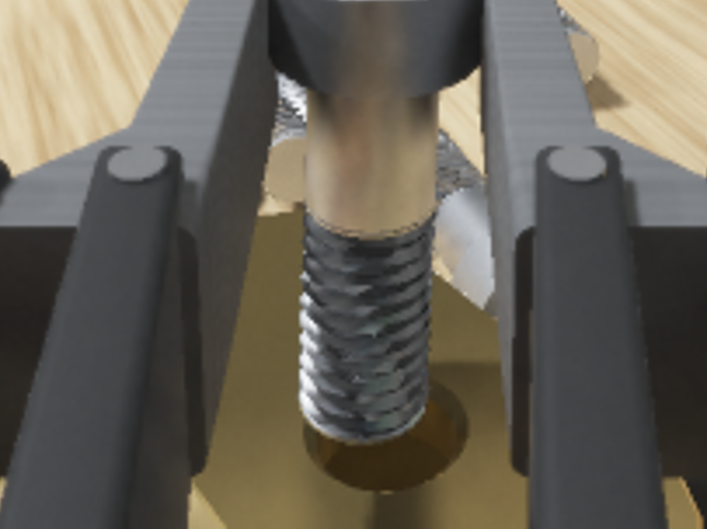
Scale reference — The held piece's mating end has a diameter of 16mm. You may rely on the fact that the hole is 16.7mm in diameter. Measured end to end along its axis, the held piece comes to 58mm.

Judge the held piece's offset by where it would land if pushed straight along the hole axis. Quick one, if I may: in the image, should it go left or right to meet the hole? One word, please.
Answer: right
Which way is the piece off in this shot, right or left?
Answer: It's off to the left.
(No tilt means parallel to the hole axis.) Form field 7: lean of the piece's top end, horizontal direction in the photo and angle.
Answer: Right, 3.1°
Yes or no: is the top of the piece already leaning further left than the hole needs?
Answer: no
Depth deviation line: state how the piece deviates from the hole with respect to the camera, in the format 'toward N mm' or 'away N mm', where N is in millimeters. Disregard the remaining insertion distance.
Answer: away 3.8 mm
